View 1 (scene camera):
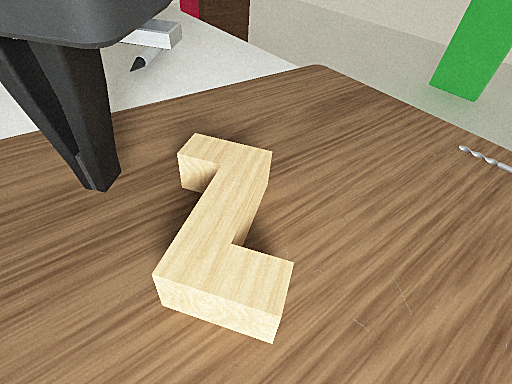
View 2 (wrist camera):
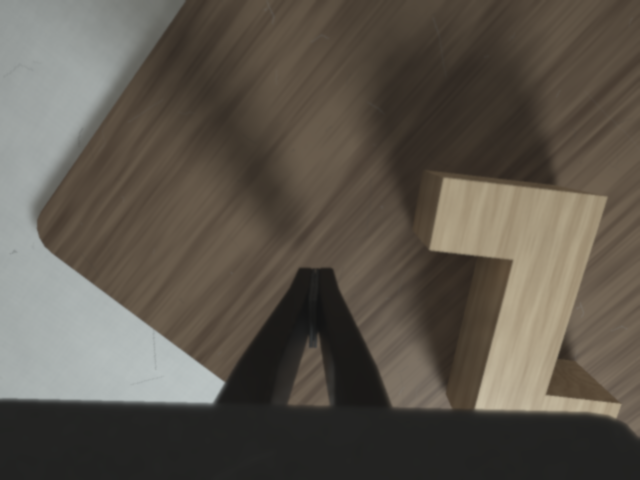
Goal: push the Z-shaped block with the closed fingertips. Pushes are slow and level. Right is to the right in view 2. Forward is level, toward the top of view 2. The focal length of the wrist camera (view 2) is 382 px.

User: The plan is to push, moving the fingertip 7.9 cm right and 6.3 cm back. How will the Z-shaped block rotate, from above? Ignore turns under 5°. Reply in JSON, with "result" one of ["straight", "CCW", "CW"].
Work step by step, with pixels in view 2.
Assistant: The push goes from [315, 289] to [494, 423].
In view 2, it goes mostly right.
The center of mass is at [512, 313].
The push's line passes below the center of mass.
Pushing right, below the center of mass, turns it counterclockwise.
Answer: {"result": "CCW"}

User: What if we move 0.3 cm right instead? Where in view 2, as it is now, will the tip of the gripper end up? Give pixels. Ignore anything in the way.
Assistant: [323, 289]
